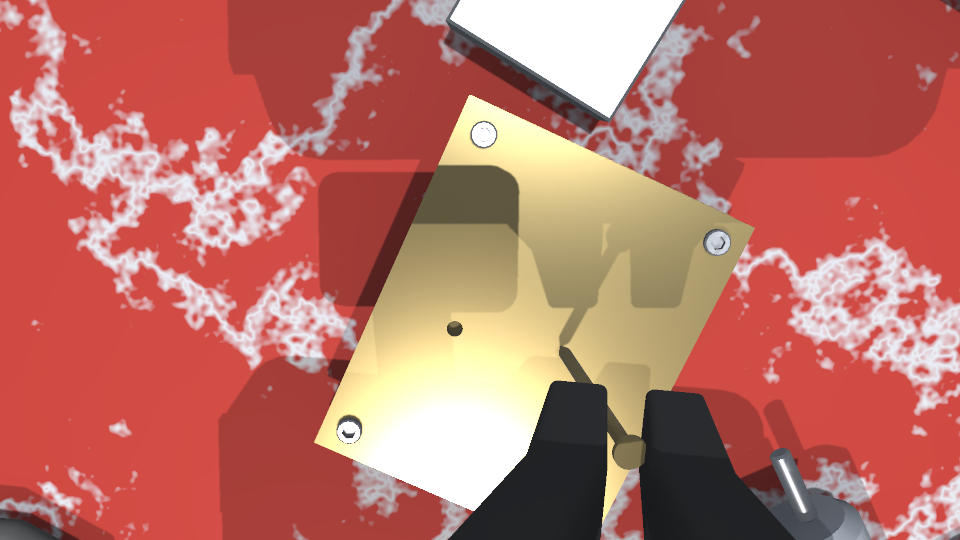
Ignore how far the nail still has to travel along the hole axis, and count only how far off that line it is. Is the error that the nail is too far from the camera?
Yes

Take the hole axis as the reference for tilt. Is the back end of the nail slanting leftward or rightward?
It slants rightward.

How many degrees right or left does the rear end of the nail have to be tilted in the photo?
9° left.

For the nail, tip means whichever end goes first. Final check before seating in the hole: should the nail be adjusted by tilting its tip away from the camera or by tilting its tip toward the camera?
It should be adjusted by tilting its tip 6° away from the camera.

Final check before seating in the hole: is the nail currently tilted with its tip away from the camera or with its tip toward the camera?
It is tilted with its tip 6° toward the camera.

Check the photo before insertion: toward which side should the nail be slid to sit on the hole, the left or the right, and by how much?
The left, 20 mm

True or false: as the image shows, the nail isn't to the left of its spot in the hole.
True
